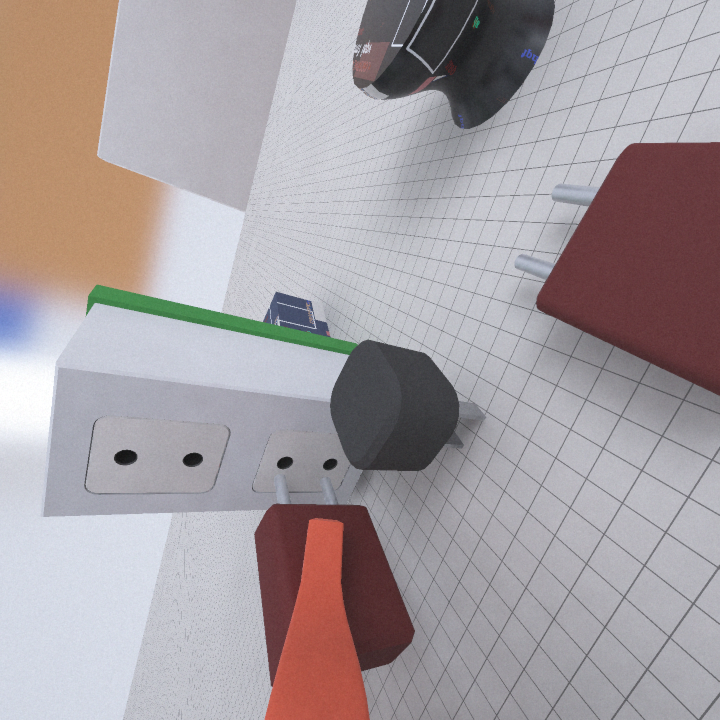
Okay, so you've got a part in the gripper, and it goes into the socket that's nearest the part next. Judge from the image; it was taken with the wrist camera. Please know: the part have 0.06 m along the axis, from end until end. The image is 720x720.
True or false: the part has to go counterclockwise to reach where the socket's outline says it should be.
True.
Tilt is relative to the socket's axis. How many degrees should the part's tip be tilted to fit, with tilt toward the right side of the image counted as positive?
-3°
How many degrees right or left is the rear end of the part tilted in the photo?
3° left.
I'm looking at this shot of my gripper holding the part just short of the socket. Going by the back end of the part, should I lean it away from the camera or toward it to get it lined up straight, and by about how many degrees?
Toward the camera, 5°
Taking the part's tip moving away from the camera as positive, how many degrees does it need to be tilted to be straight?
5°
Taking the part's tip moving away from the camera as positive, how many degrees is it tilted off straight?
-5°
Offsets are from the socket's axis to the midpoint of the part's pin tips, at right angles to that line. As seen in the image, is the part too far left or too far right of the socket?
Too far left
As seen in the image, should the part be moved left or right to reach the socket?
Right
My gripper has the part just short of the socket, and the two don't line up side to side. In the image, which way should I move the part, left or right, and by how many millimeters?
Right, 3.8 mm
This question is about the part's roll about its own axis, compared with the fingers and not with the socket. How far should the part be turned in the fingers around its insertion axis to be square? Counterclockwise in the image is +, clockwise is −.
18°
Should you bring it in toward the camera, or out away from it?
In toward the camera
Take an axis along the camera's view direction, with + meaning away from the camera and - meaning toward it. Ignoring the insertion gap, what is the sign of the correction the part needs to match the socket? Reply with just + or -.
-
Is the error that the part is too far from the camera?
Yes
